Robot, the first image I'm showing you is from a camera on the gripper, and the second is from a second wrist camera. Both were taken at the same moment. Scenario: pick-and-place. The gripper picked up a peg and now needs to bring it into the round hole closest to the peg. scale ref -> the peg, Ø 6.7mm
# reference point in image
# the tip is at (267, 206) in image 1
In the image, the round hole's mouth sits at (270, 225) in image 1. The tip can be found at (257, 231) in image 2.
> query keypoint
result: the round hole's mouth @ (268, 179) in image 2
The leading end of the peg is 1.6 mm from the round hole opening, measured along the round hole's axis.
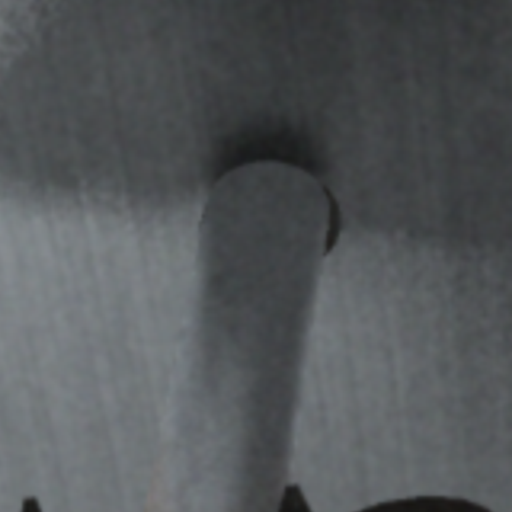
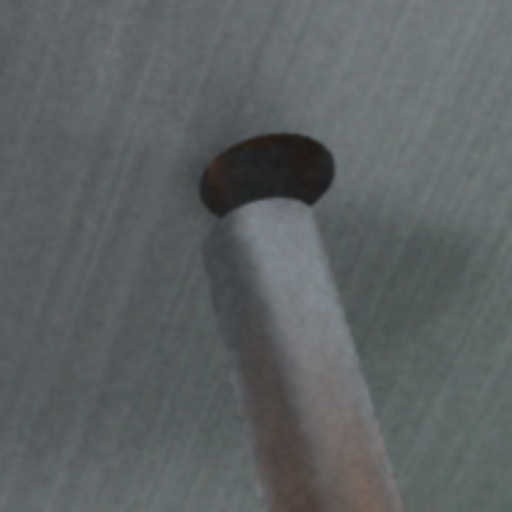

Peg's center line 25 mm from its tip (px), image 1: (219, 487)
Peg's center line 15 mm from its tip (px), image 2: (325, 481)
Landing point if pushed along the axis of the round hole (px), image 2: (254, 208)
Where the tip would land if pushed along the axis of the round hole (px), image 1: (267, 191)

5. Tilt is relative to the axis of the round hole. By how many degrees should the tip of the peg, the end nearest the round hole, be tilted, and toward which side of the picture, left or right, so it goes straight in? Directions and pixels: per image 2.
5° to the right

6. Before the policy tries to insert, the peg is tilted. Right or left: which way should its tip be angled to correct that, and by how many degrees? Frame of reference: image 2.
Right, 5 degrees

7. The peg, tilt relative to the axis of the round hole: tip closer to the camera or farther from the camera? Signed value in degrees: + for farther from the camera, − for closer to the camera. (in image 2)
-3

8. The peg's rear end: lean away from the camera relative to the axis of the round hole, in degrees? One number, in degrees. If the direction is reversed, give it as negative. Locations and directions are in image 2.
3

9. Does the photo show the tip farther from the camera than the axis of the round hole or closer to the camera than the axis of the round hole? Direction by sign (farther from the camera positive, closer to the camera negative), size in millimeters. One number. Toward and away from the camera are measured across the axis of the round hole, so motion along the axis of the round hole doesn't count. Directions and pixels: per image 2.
2

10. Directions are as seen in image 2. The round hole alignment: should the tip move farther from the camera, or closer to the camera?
Closer
